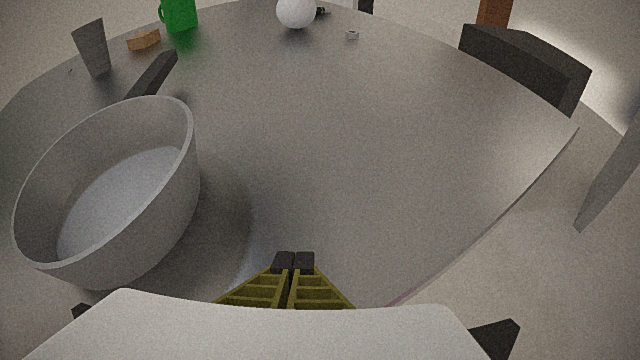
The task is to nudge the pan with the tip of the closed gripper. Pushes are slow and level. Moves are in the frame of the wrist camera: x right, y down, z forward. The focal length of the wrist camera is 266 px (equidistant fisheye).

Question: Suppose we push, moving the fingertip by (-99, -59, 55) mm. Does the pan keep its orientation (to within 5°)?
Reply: No

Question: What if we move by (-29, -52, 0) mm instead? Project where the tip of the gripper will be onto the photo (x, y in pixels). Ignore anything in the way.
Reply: (231, 151)
